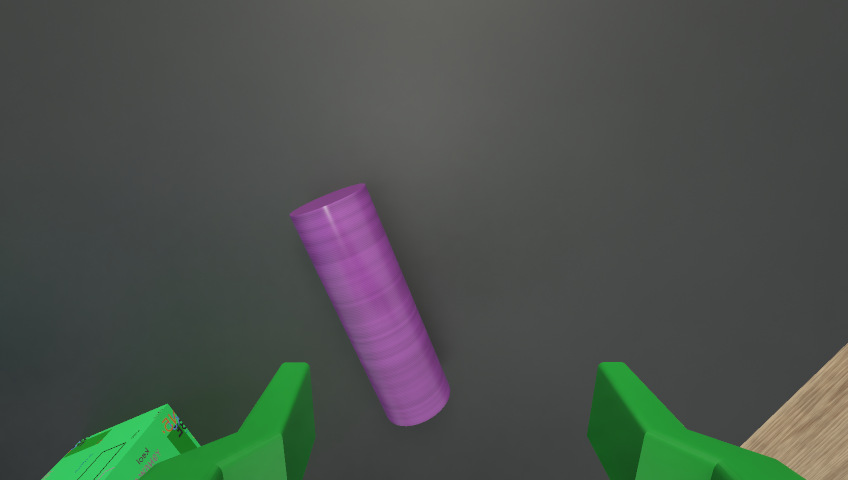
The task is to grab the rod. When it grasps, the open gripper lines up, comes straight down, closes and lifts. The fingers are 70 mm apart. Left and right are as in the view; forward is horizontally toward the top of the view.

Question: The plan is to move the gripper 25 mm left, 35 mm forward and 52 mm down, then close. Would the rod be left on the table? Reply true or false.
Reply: false
